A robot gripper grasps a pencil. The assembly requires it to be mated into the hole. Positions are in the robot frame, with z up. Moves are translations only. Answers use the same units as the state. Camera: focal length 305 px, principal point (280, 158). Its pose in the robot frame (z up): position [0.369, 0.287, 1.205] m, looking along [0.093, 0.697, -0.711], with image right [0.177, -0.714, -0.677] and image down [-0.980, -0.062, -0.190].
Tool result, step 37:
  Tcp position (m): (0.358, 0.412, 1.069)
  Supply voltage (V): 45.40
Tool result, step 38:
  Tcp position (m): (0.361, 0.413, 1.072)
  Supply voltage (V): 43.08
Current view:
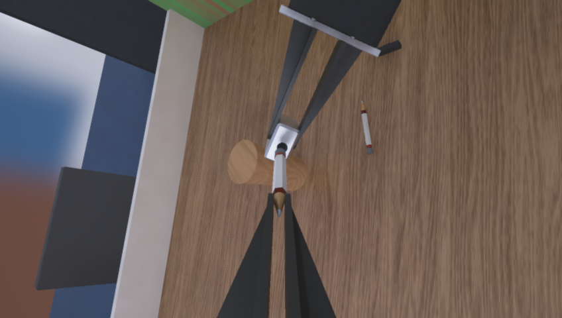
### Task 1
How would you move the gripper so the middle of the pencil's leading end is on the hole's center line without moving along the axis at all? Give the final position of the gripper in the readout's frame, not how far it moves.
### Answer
(0.360, 0.412, 1.070)
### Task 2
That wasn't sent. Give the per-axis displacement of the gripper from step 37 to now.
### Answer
(0.003, 0.001, 0.003)
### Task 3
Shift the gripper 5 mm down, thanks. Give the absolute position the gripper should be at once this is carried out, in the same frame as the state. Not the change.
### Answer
(0.361, 0.413, 1.067)
